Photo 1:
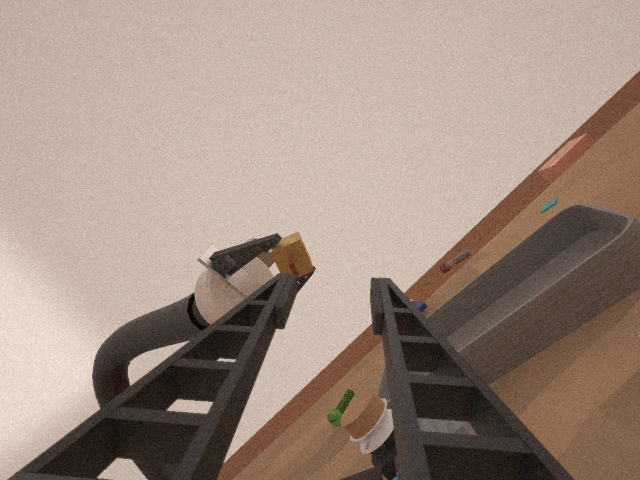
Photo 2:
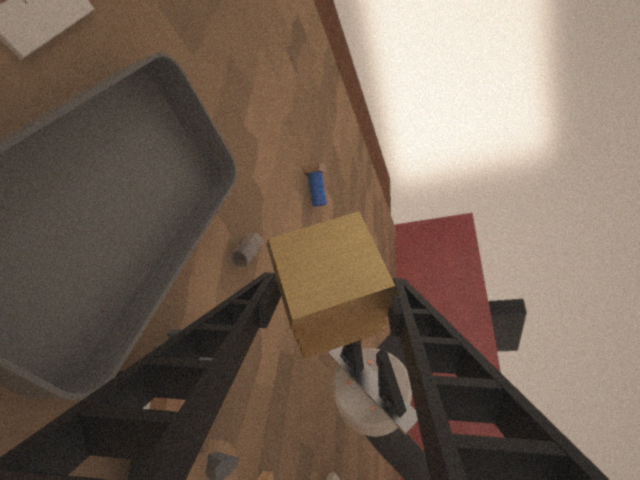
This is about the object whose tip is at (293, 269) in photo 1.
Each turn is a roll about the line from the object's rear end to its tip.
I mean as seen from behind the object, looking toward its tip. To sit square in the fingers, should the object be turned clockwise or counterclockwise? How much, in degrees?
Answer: clockwise, 23°
